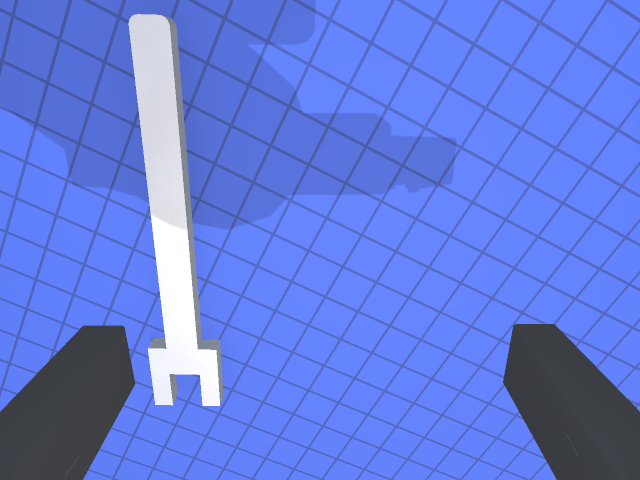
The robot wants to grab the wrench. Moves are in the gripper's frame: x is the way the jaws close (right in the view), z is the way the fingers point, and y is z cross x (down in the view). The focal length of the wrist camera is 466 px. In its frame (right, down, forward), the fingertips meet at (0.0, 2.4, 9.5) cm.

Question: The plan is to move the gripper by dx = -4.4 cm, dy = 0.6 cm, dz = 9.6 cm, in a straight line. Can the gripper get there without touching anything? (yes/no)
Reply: yes

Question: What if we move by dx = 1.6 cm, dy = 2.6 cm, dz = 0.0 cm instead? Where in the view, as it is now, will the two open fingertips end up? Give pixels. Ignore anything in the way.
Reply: (218, 450) and (560, 449)

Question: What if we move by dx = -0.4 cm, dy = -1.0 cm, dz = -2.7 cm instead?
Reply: (21, 412) and (564, 410)

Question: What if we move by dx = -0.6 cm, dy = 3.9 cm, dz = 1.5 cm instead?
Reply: (153, 443) and (441, 442)

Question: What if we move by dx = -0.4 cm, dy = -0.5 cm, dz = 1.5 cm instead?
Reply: (130, 297) and (467, 296)
